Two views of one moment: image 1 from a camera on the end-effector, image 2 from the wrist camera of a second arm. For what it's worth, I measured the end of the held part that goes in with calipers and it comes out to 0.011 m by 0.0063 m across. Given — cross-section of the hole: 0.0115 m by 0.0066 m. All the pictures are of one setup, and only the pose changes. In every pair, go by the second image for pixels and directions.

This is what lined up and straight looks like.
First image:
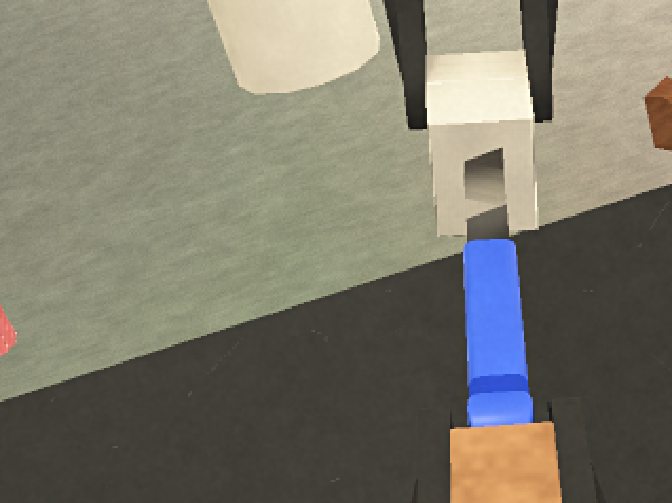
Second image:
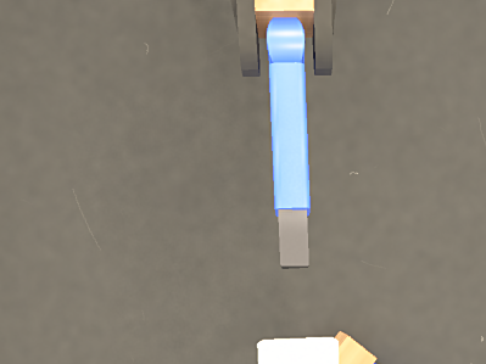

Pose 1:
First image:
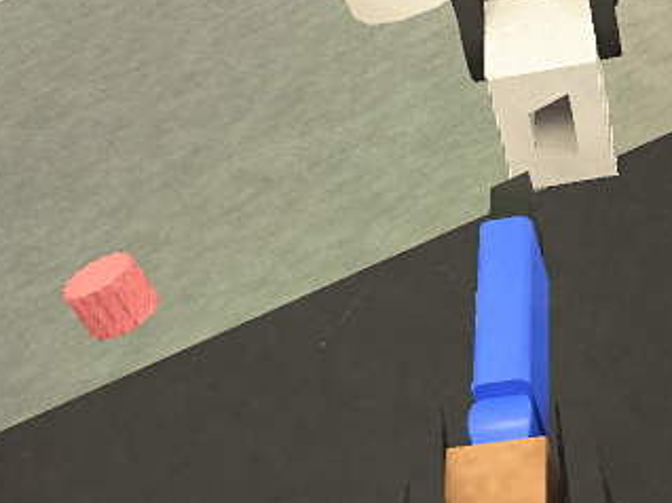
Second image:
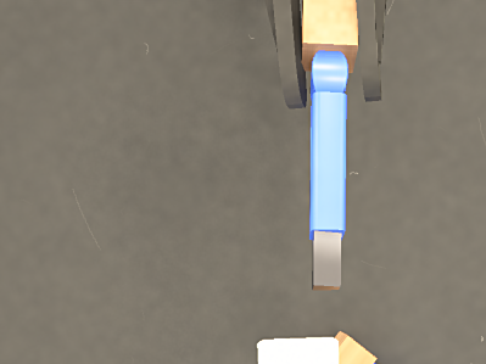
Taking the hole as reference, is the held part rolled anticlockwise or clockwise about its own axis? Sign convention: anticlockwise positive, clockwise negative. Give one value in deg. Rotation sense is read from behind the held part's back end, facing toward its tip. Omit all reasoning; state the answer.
0.8
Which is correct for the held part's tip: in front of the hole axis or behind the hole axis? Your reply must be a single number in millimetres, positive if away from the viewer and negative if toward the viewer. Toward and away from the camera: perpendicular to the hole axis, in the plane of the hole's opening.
4
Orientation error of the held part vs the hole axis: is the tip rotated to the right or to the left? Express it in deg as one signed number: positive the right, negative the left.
-2.9
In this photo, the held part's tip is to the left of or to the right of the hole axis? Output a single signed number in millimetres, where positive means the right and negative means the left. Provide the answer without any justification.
7

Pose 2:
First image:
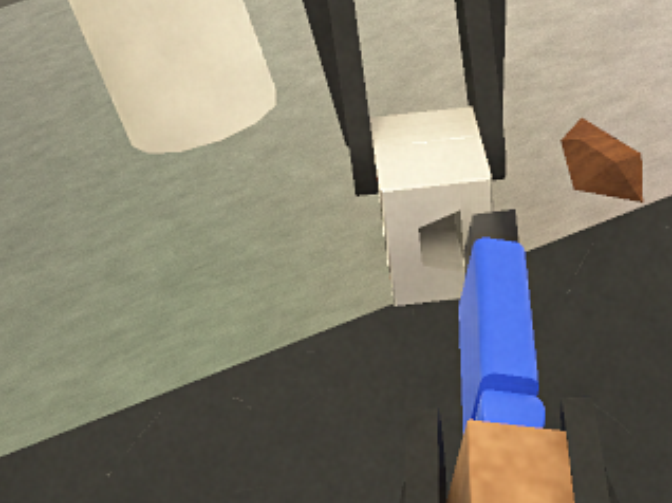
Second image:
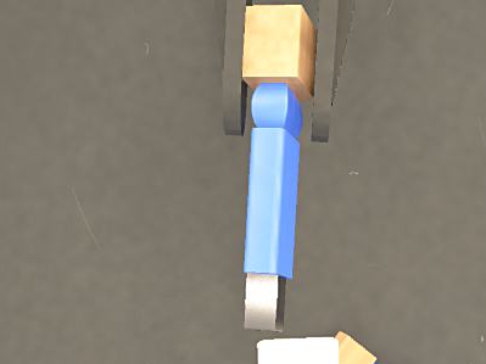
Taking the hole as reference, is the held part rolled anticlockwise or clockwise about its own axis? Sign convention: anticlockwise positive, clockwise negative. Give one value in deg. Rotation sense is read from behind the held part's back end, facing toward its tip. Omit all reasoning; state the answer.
-14.7
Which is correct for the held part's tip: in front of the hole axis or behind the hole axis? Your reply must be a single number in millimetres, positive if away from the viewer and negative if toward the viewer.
-2
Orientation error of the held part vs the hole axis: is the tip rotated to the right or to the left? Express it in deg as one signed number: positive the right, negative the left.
-5.6
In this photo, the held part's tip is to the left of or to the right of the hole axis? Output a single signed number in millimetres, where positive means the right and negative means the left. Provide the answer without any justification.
-7
